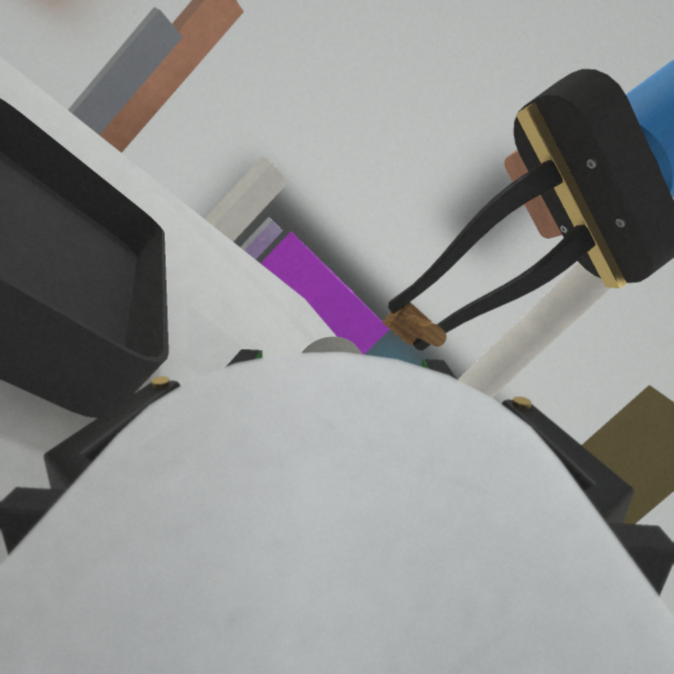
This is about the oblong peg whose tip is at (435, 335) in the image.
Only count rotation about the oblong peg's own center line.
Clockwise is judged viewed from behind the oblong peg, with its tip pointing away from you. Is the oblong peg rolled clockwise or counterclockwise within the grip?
clockwise
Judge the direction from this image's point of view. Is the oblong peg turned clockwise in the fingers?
no
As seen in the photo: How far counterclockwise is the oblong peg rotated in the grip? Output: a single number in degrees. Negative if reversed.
15
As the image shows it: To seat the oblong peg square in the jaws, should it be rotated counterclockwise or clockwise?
clockwise
